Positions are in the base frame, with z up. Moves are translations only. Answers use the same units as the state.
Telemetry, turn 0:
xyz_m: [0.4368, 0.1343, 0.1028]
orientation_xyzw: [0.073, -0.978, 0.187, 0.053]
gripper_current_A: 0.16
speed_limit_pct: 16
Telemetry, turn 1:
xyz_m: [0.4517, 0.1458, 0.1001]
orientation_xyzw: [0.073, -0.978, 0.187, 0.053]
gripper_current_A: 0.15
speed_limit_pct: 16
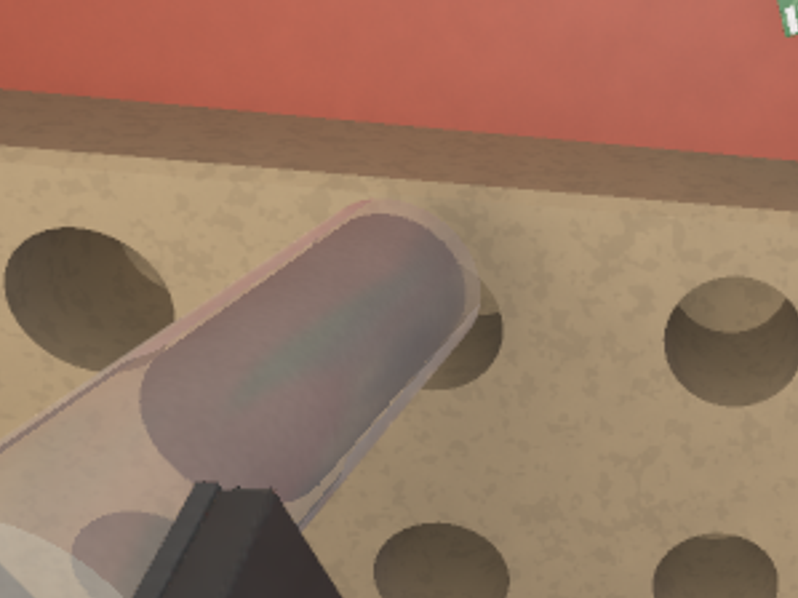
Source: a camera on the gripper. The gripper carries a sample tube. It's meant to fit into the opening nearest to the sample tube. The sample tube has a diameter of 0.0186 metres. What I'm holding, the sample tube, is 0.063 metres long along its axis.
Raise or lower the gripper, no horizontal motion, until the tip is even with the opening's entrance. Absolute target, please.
[0.4517, 0.1458, 0.0830]
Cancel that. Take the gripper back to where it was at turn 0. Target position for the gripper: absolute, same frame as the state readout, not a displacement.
[0.4368, 0.1343, 0.1028]
